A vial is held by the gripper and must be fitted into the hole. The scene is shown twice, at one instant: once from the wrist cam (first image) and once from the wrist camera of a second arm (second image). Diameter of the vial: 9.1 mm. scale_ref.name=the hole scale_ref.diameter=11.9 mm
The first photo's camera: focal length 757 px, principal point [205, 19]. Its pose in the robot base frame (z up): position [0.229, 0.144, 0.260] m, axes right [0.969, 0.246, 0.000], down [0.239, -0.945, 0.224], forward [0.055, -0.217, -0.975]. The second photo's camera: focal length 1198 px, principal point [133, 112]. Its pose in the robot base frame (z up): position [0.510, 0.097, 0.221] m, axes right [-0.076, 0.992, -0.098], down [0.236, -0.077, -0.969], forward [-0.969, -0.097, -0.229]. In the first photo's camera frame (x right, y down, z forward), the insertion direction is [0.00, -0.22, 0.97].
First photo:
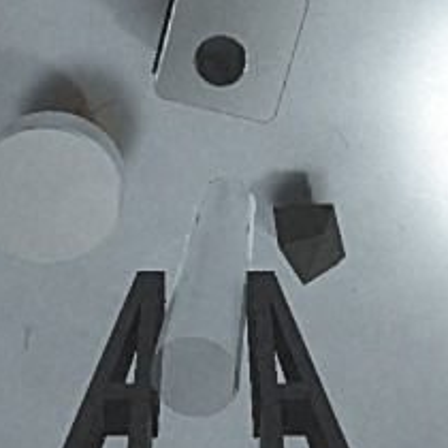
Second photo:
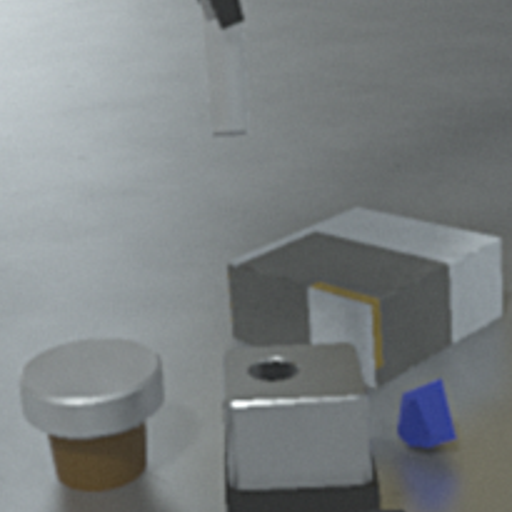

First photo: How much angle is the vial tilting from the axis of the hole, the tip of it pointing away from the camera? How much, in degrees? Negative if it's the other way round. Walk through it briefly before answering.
If it were straight, the vial would be seen about 27° from end-on
It's seen about 25° from end-on
Its rear end leans 27 - 25 = 2° towards the camera, so its tip points away from the camera
=> 2
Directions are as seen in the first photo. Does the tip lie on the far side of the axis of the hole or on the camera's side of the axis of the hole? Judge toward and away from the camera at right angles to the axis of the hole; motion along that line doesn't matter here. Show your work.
The first photo: tip at [226, 203], hole at [220, 61]
The second photo: tip at [230, 133], hole at [273, 369]
Let g be the gap along the axis, d the offset away from the first photo's camera, and s the offset to the right in the first photo
s ≈ -0.5 mm
In the first photo it looks 22.1 mm out along the axis: 0.28 g + 0.96 d + 0.01 s = 22.1
In the second photo it looks 52.8 mm out along the axis: 0.9 g - 0.14 d - 0.41 s = 52.8
Solving: g = 59.3 mm, d = 5.7 mm
=> far side
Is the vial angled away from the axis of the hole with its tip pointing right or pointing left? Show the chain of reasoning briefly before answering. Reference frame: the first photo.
Tip at [226, 203]
30 mm back along its center line: [207, 310]
If it were straight, that would be at [233, 321]
The difference has a component of 25.9 px left
At about 8.55 px/mm, that's 25.9 / 8.55 = 3.0 mm
Its rear end leans asin(3.0 / 30) = 6° that way, so its tip points right
=> right
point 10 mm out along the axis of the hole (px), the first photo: [221, 74]
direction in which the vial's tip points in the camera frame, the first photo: [0.10, -0.18, 0.98]
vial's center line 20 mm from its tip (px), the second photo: [224, 45]
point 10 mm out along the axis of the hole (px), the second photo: [270, 330]
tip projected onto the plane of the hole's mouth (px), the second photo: [249, 373]
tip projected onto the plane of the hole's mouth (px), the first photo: [219, 85]
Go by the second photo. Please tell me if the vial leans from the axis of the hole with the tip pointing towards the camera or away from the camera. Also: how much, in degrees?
towards, 6 degrees
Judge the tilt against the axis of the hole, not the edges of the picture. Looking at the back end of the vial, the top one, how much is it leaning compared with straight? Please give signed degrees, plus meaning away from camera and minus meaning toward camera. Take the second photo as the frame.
+6°
